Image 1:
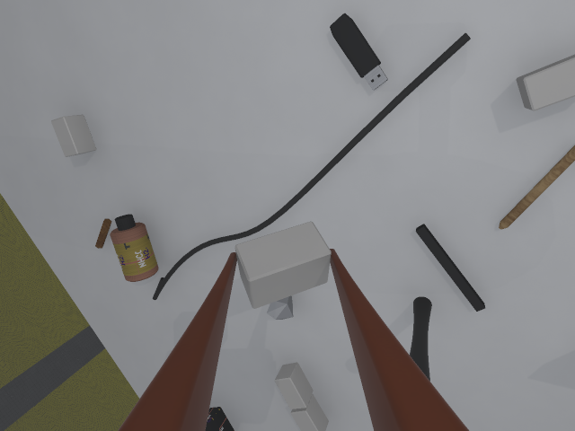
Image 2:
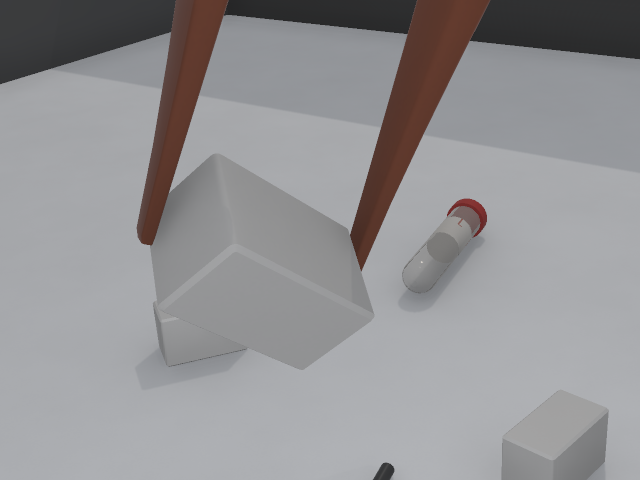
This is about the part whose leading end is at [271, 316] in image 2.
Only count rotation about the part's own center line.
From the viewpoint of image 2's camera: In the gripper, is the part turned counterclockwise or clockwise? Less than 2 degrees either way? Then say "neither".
clockwise

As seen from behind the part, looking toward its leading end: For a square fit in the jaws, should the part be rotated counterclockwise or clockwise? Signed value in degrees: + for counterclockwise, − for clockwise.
-20.0

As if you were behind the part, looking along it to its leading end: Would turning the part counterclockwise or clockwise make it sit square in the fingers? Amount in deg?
20.0 degrees clockwise

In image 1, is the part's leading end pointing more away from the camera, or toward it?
away

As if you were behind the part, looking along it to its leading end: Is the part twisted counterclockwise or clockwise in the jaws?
counterclockwise
